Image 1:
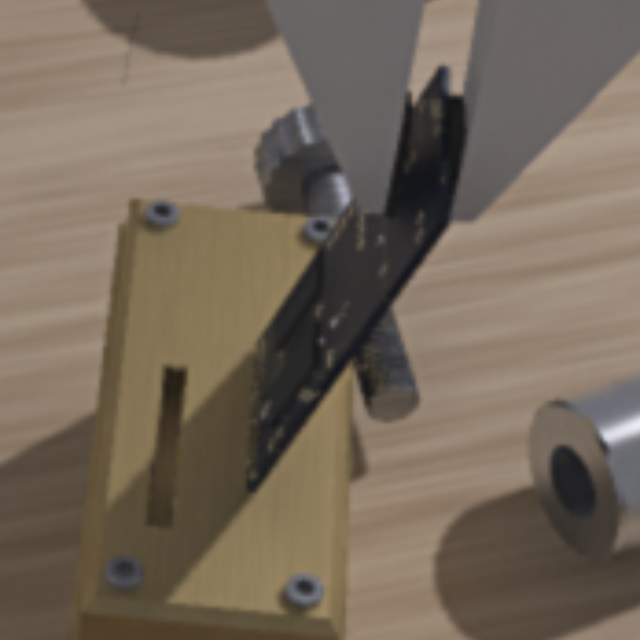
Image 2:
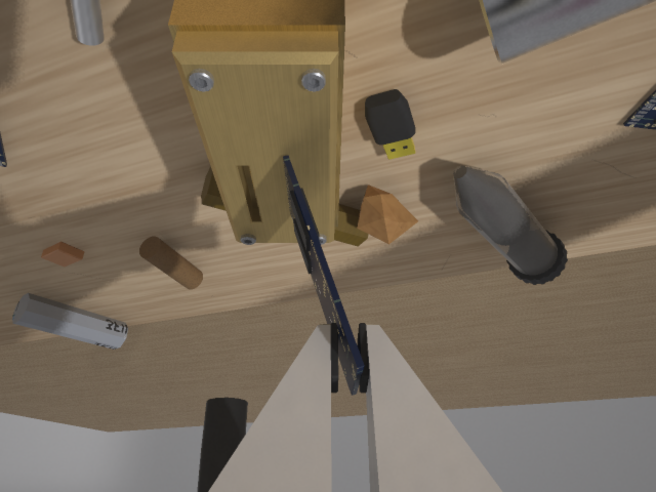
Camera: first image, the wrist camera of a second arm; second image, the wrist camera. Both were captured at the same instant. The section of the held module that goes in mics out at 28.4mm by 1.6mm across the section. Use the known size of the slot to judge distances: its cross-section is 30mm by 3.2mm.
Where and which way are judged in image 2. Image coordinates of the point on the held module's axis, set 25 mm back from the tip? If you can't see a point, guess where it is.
(313, 256)

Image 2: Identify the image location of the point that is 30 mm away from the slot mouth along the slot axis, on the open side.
(241, 285)

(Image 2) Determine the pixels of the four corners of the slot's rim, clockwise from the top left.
(236, 166), (248, 166), (261, 223), (252, 223)

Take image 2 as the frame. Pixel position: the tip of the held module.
(289, 186)

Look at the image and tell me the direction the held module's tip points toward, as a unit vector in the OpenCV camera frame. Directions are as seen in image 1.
[-0.37, 0.52, 0.77]

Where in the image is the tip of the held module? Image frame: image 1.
(255, 417)

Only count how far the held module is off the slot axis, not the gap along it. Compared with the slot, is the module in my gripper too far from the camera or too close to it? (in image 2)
It's too close to the camera.

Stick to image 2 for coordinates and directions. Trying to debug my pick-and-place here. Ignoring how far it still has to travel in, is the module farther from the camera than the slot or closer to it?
Closer

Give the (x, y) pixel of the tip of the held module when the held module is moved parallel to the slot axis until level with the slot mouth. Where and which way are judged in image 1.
(254, 419)

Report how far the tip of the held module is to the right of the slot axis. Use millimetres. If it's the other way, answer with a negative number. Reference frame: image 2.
11.4

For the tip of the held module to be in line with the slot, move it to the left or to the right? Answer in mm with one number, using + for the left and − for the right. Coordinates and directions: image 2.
11.4

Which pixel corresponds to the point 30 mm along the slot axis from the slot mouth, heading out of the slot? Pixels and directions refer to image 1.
(182, 302)

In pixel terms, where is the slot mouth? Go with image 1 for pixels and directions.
(167, 443)

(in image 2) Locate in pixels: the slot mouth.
(250, 197)

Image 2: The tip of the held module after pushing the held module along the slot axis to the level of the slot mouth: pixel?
(289, 184)

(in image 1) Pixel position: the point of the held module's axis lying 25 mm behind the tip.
(327, 313)

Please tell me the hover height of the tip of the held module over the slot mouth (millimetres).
0.5 mm

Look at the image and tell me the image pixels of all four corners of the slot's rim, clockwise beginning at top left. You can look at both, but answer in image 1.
(164, 366), (185, 368), (171, 525), (148, 523)

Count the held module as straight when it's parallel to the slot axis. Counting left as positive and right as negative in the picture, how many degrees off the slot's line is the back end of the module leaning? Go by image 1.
-18°
